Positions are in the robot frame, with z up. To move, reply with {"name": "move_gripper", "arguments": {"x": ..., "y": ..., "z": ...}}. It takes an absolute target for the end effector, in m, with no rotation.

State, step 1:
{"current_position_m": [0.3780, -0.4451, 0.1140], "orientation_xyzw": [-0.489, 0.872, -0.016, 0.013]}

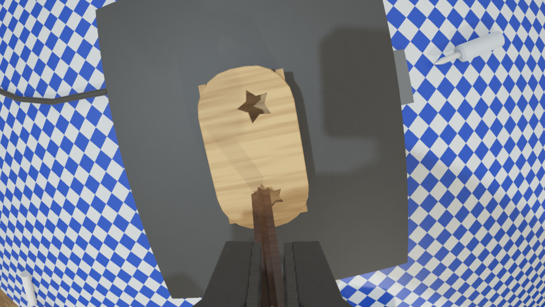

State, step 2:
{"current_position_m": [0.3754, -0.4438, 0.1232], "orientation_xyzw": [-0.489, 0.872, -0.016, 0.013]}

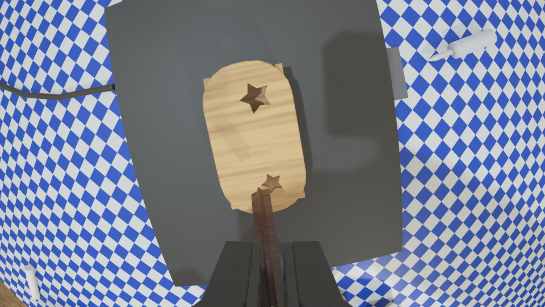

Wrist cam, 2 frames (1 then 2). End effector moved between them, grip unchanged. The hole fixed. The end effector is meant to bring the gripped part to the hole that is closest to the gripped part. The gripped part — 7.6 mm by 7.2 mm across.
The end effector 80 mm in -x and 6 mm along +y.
{"name": "move_gripper", "arguments": {"x": 0.2954, "y": -0.4378, "z": 0.1232}}
